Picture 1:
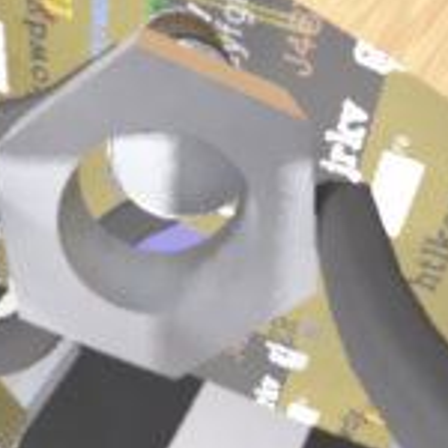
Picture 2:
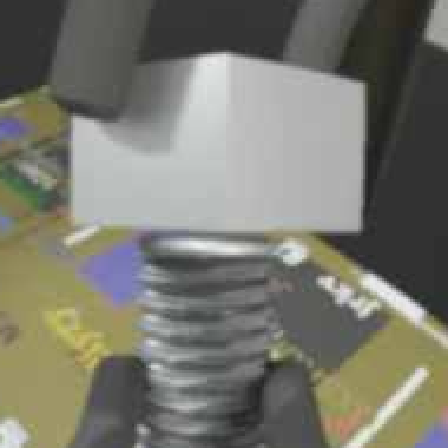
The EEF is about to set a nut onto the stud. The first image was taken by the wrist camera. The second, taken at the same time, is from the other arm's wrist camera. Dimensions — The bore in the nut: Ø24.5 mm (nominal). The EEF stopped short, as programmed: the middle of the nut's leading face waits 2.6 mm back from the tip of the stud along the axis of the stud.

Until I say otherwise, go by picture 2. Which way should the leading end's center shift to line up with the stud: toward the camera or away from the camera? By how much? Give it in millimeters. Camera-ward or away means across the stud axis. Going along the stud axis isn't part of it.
away, 4.9 mm
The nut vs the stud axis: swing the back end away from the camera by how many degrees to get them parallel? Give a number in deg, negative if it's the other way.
1
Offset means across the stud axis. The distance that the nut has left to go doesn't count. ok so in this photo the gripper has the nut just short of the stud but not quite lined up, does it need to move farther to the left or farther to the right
farther to the left
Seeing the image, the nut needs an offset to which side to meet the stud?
The left
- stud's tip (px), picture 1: [185, 148]
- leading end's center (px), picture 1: [161, 175]
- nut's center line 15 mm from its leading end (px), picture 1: [157, 210]
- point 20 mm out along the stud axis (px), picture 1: [189, 192]
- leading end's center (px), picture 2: [214, 222]
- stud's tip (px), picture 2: [208, 237]
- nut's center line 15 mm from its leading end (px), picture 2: [215, 123]
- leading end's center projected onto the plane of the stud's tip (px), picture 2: [213, 239]
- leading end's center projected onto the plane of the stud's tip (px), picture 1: [161, 170]
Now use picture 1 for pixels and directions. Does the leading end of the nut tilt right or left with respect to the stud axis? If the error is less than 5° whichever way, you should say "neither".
neither
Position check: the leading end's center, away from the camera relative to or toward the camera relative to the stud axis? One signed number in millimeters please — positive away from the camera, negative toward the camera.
3.3
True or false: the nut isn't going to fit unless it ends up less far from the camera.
True
